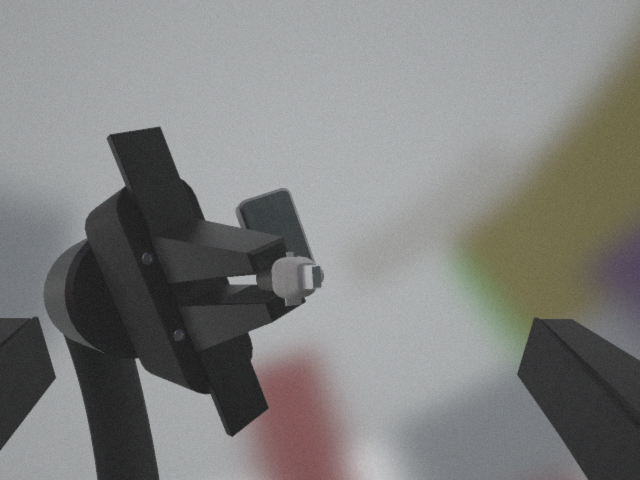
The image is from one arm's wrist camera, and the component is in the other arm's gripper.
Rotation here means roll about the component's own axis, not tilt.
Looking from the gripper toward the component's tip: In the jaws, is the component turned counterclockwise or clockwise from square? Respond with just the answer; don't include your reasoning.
counterclockwise

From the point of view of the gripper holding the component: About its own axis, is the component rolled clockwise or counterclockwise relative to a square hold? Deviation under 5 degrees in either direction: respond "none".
counterclockwise
